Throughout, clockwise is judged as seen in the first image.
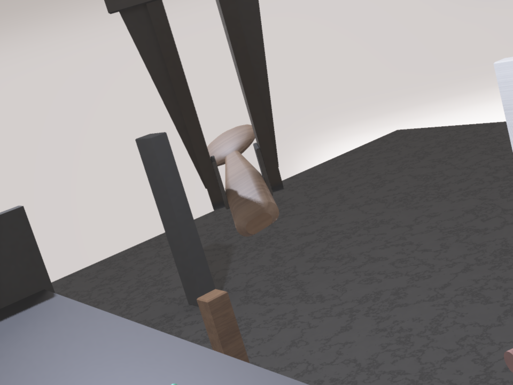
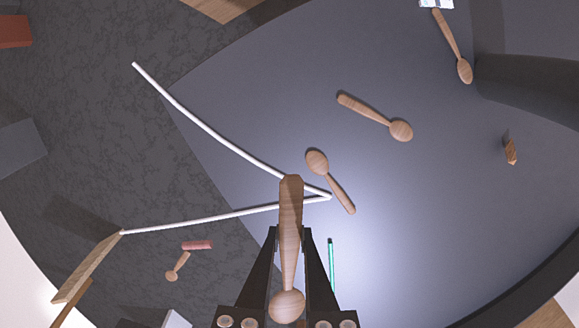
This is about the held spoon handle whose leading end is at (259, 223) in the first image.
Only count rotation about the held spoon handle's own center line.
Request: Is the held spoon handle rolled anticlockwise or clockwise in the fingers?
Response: anticlockwise
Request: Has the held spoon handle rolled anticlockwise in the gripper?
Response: yes
